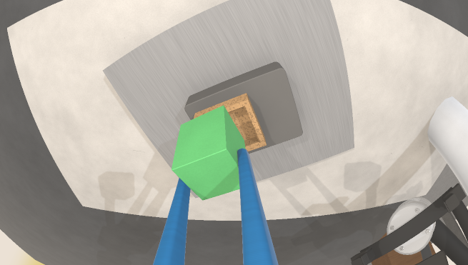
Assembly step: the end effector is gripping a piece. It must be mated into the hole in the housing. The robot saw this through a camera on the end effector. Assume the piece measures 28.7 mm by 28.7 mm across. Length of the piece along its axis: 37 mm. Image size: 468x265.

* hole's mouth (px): (231, 133)
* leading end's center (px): (213, 132)
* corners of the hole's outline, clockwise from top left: (201, 123), (243, 107), (259, 142), (220, 155)
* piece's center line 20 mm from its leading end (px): (213, 155)
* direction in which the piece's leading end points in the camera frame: [-0.01, -0.61, 0.79]
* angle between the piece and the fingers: 2.6°
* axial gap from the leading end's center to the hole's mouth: 13.1 mm
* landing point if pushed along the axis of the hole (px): (214, 121)
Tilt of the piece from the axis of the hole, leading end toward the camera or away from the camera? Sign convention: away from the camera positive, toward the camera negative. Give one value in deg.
-3.7
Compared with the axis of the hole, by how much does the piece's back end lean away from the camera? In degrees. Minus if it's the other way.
+3.7
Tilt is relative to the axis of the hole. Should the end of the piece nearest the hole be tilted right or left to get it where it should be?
right
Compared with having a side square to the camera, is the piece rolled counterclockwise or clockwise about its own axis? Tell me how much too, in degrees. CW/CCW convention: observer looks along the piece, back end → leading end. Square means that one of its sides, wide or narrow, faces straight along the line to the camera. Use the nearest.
29.0° counterclockwise
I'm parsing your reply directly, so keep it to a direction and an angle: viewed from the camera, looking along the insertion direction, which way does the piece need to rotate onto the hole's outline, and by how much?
clockwise 2.9°
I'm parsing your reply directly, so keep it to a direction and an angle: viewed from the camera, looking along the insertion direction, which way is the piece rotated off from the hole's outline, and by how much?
counterclockwise 2.9°
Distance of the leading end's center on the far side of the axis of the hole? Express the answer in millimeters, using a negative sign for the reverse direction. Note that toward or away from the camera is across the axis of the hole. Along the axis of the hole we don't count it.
-9.2
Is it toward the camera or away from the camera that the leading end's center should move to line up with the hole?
away
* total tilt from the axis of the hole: 4.7°
